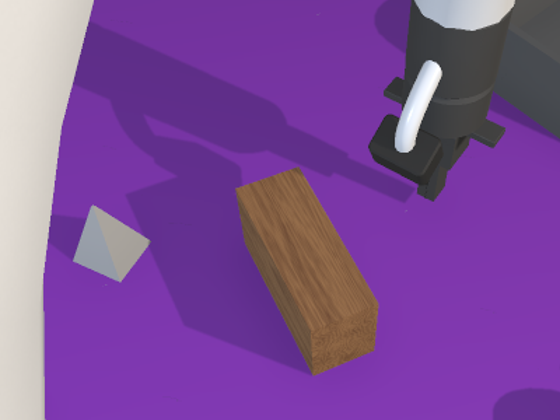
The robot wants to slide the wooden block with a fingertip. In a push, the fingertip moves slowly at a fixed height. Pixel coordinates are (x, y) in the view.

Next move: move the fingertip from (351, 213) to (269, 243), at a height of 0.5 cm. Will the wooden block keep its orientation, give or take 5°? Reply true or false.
false
